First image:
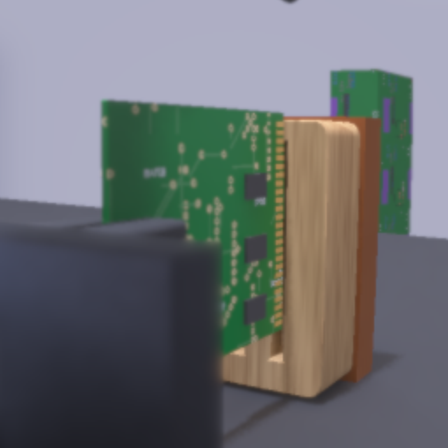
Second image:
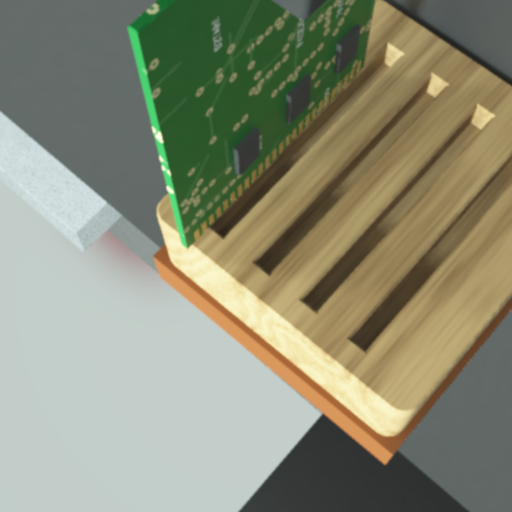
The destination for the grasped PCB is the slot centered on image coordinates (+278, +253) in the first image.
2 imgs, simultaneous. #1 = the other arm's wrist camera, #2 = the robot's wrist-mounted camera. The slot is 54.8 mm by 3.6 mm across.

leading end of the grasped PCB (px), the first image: [280, 222]
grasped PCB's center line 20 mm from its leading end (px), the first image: [237, 231]
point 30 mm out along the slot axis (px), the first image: [212, 272]
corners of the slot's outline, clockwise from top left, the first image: [273, 142], [286, 142], [282, 360], [269, 358]
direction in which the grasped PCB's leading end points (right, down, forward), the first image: [0.52, -0.08, 0.85]
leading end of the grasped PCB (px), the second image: [276, 152]
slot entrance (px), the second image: [309, 136]
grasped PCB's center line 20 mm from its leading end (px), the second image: [277, 93]
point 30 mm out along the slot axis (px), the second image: [316, 40]
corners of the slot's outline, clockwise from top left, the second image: [387, 44], [401, 54], [223, 236], [209, 225]
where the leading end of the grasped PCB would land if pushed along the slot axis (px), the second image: [276, 158]
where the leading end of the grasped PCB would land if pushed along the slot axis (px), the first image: [285, 221]

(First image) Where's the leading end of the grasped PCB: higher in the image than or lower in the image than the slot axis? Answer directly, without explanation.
higher

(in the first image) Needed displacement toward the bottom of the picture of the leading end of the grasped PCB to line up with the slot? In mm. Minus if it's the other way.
7

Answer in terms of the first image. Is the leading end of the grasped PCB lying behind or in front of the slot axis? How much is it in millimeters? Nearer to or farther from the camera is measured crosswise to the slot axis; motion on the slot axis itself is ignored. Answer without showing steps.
4 mm in front

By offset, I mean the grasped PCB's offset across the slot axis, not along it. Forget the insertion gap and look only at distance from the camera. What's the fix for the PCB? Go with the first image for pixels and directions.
Move it away from the camera.

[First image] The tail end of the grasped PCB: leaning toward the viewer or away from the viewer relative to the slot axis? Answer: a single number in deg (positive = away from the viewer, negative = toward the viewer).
1
